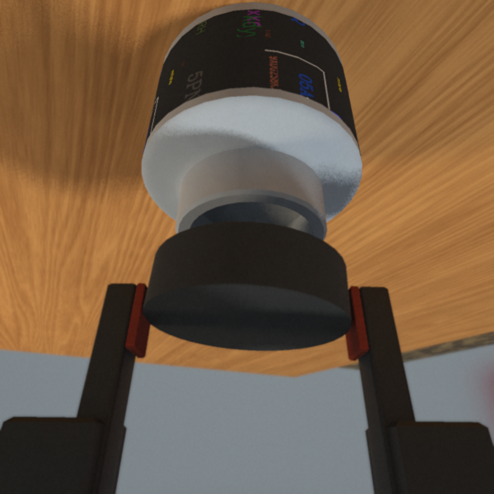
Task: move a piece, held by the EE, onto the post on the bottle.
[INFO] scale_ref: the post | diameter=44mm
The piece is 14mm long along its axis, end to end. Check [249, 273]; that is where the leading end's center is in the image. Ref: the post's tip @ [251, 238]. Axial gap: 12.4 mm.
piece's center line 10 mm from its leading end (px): [247, 309]
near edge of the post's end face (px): [251, 194]
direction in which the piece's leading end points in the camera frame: [0.06, -0.86, 0.51]
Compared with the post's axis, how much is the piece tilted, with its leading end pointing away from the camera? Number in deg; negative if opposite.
+1
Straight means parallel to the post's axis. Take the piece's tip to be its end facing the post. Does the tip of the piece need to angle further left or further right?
Further left
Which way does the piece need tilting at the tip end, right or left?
Left
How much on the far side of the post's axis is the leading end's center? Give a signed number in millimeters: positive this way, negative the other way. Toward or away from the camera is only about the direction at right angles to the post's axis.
-2
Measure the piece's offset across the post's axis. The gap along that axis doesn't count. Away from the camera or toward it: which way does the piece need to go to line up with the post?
away
